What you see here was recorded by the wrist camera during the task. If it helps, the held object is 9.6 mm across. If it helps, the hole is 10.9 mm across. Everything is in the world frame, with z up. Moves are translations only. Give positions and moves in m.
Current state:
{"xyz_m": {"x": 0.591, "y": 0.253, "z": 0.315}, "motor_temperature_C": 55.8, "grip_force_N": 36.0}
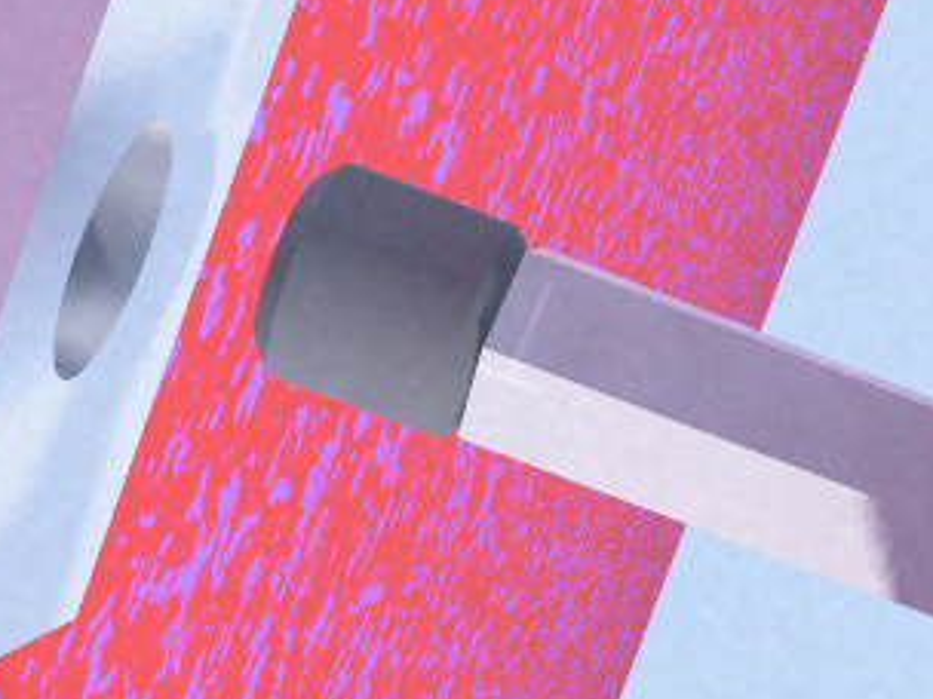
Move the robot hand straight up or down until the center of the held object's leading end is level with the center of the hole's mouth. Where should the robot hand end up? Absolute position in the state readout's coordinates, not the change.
{"x": 0.591, "y": 0.253, "z": 0.310}
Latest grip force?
36.0 N
